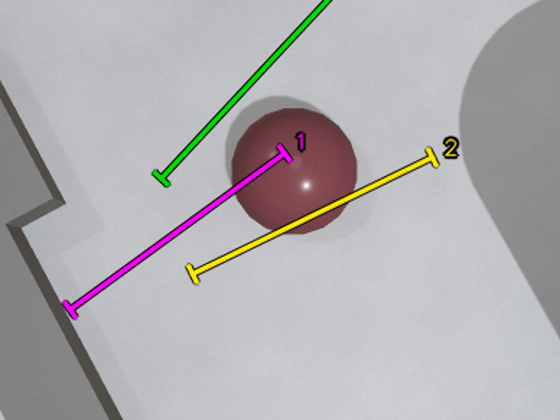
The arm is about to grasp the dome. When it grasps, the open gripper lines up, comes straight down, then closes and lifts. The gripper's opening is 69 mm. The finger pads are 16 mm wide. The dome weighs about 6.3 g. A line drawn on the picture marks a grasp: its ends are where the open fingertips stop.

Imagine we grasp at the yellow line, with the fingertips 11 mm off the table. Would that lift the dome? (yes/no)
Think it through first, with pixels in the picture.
Open fingertips: (192, 274) and (432, 157)
Way in: clear.
The fingers overlap it by 6 mm from their tips.
They meet a corner or a slope.
That's too steep for friction to hold.
Answer: no
